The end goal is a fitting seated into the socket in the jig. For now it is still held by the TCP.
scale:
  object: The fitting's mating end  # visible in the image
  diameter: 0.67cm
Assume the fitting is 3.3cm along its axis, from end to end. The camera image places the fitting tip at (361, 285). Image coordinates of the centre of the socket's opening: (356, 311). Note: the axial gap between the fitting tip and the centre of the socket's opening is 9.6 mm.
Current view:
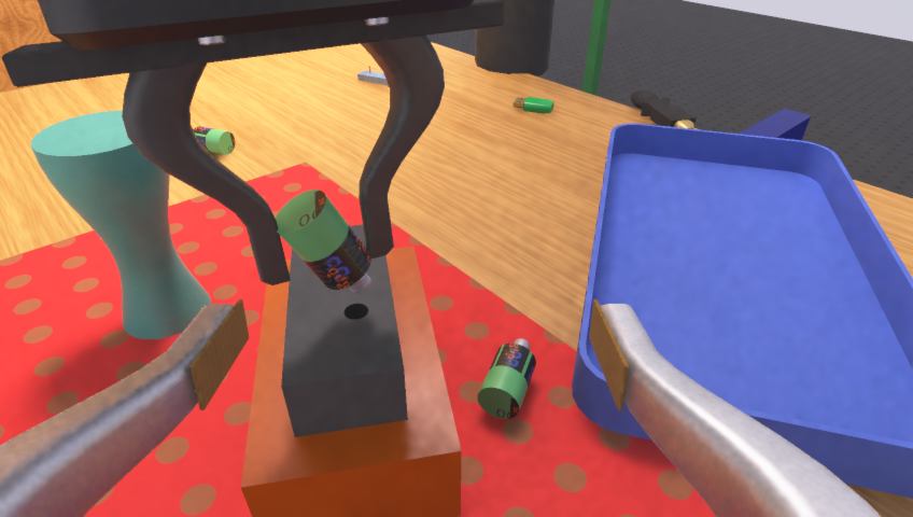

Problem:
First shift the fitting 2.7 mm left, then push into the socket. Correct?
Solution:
Not yet. Tilt the fitting's top 24.8° right and 5.3° farther from the camera, pivoting on its leading end. Then make that move, and guide it straight in.
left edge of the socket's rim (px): (343, 313)
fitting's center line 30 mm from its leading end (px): (306, 218)
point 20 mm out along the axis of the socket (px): (349, 259)
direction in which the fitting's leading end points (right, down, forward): [0.39, 0.63, 0.67]
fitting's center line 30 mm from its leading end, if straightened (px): (351, 199)
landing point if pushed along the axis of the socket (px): (364, 309)
